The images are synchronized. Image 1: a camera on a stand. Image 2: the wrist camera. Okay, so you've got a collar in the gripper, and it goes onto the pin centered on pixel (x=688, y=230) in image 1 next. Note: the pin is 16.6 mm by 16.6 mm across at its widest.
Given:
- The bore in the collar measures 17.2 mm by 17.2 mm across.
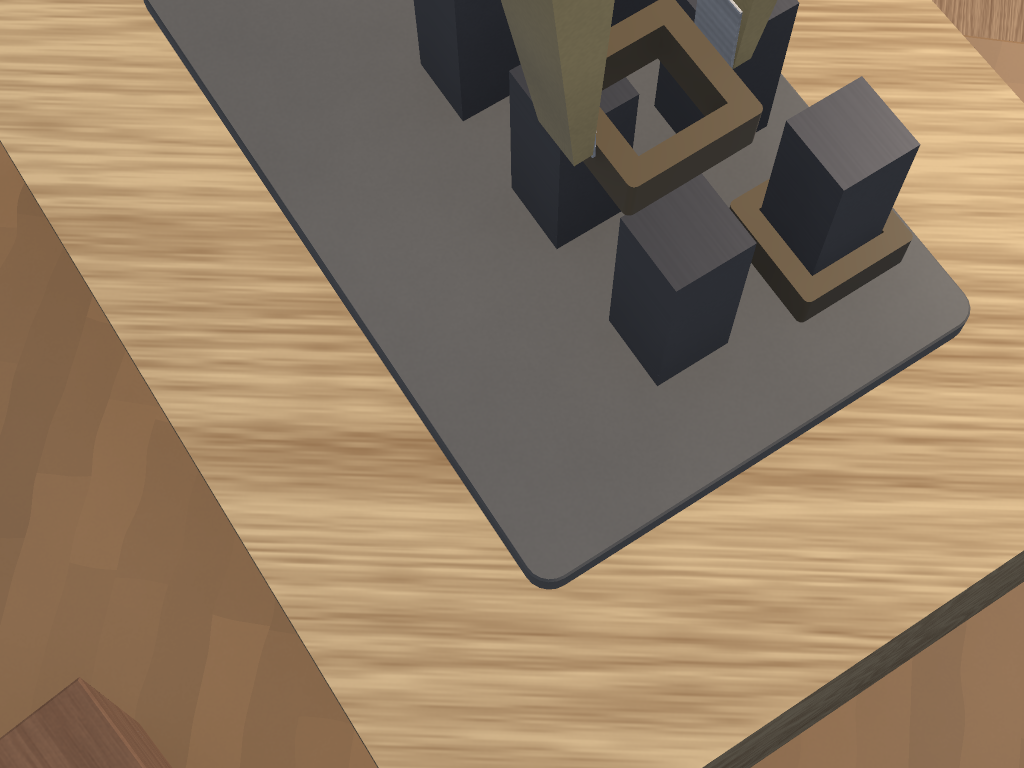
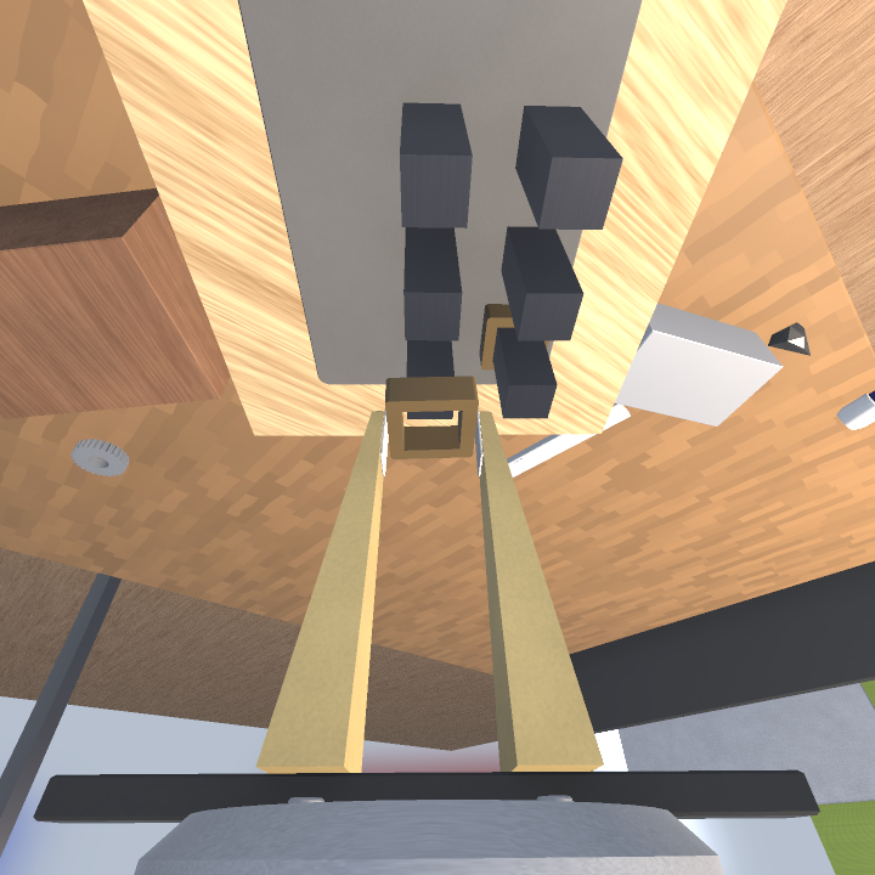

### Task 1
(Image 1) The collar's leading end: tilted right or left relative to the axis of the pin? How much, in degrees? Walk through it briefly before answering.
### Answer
Leading end at (645, 121)
10 mm back along its center line: (651, 88)
If it were straight, that would be at (650, 87)
The difference has a component of 1.7 px right
At about 6.39 px/mm, that's 1.7 / 6.39 = 0.3 mm
Its tail end leans asin(0.3 / 10) = 2° that way, so its leading end points left
Answer: Left, 2 degrees

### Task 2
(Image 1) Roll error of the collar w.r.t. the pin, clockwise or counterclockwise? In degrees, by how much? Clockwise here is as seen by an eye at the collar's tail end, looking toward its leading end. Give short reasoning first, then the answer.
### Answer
Across its leading end, its midline runs from (580, 159) to (709, 83)
Matched to the pin, that would run from (579, 158) to (710, 84)
So it's rolled about 1° counterclockwise
Answer: Counterclockwise, 1 degree

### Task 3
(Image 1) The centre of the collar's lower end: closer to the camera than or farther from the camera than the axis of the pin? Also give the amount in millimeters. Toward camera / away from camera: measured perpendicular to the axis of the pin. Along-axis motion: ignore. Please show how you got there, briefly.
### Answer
Image 1: leading end at (645, 121), pin at (688, 230)
Image 2: leading end at (430, 407), pin at (430, 402)
Let g be the gap along the axis, d the offset away from image 1's camera, and s the offset to the right in image 1
s ≈ -9.9 mm
In image 1 it looks 16.0 mm out along the axis: 0.47 g + 0.88 d + 0.03 s = 16.0
In image 2 it looks 1.5 mm out along the axis: 0.7 g - 0.5 d + 0.51 s = 1.5
Solving: g = 16.3 mm, d = 9.8 mm
Answer: Farther, 9.8 mm

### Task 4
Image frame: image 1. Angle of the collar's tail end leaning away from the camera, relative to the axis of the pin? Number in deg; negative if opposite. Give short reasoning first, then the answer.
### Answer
Leading end at (645, 121)
10 mm back along its center line: (651, 88)
If it were straight, that would be at (650, 87)
The difference has a component of 0.5 px closer to the camera
At about 5.48 px/mm, that's 0.5 / 5.48 = 0.1 mm
Its tail end leans asin(0.1 / 10) = 1° that way, so its leading end points farther from the camera
Answer: -1

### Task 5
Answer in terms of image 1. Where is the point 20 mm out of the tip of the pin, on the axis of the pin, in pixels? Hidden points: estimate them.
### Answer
(700, 171)

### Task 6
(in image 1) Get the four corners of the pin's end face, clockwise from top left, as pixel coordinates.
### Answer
(620, 217), (699, 171), (756, 243), (676, 291)

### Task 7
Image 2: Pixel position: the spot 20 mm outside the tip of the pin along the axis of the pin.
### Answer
(431, 446)

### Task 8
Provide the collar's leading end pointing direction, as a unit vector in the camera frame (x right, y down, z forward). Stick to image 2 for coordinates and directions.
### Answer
[-0.05, -0.76, 0.64]

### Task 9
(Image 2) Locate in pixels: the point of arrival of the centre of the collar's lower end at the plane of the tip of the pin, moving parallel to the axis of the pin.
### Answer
(429, 372)

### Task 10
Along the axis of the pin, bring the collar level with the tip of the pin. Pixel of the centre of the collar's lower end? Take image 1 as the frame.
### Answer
(639, 171)

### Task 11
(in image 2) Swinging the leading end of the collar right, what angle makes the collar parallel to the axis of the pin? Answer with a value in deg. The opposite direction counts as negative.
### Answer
1
